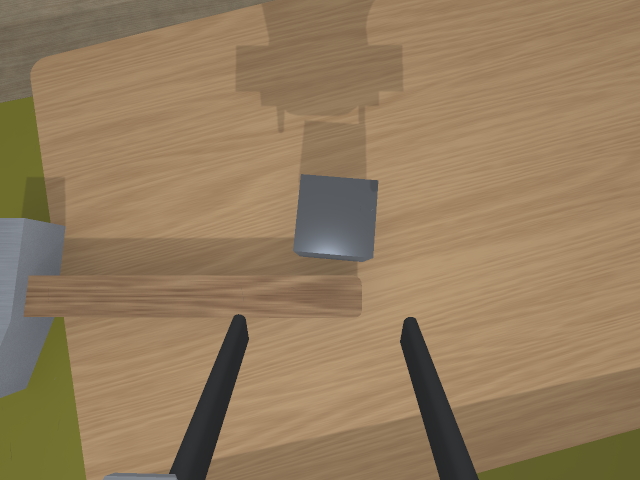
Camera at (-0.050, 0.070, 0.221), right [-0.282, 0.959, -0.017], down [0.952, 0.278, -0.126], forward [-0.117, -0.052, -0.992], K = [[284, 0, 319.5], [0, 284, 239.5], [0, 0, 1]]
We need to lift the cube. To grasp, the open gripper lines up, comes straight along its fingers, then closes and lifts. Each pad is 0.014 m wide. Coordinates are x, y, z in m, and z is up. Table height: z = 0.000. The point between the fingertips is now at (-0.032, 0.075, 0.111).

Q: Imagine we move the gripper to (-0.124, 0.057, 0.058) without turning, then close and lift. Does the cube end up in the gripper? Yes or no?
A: No
